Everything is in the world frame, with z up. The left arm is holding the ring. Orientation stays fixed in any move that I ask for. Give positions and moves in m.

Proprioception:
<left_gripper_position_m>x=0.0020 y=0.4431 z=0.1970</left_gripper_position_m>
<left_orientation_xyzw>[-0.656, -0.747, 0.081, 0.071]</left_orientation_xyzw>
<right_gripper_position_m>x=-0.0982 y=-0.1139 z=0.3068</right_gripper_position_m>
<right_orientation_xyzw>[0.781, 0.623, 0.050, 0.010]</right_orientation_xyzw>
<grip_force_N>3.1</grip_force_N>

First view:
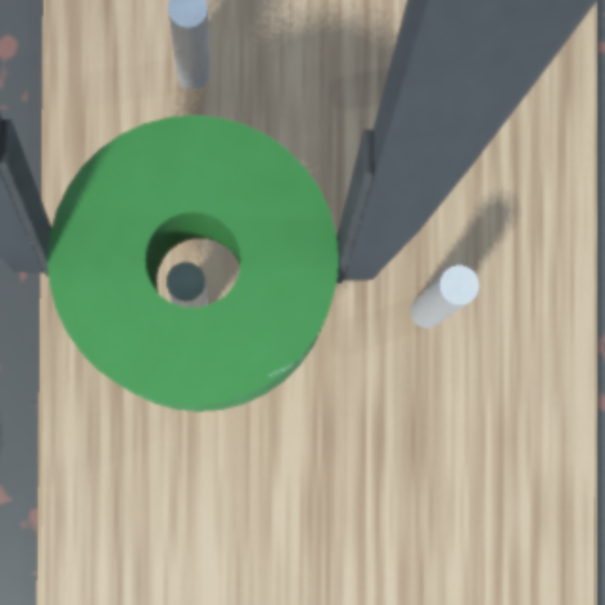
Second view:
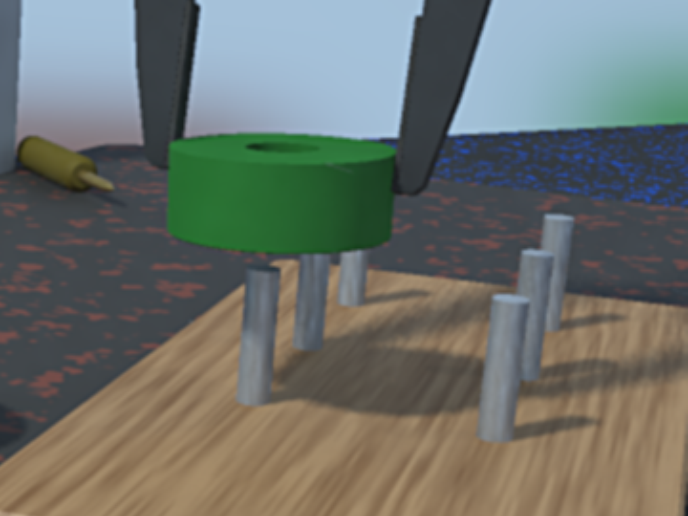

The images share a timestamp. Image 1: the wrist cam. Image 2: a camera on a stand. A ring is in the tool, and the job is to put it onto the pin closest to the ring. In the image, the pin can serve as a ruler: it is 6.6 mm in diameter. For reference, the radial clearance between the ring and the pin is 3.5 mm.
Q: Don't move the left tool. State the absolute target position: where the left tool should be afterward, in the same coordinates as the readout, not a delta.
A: x=0.0020 y=0.4431 z=0.1970
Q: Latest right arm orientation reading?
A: [0.781, 0.623, 0.050, 0.010]
